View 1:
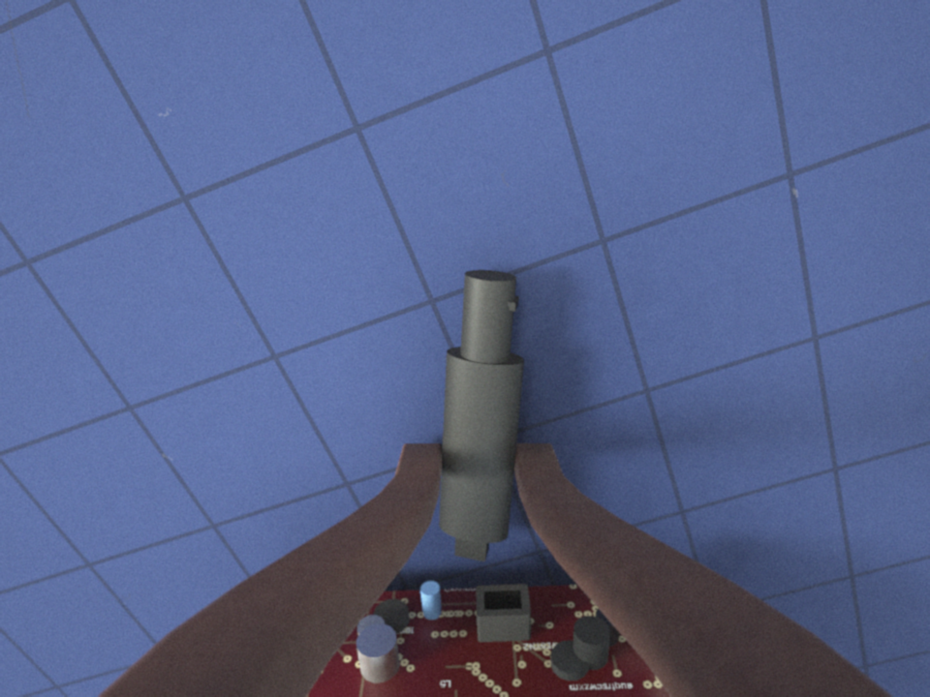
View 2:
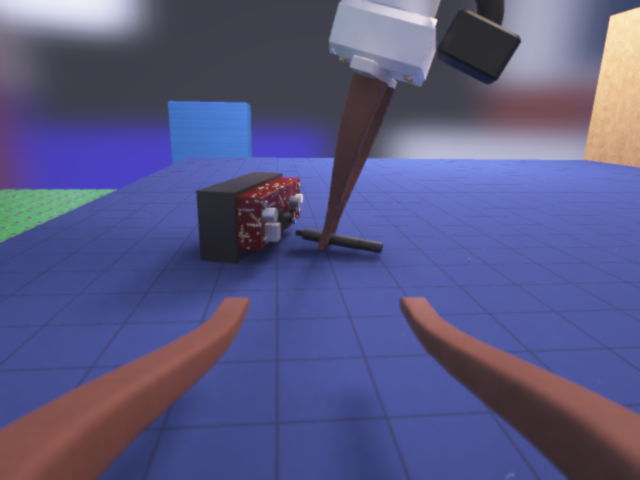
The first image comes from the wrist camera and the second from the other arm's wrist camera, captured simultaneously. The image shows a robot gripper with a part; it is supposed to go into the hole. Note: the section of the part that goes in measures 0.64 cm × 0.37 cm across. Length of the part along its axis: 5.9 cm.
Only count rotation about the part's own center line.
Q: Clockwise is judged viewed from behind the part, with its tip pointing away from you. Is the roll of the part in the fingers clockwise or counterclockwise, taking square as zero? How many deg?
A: Clockwise, 14 degrees
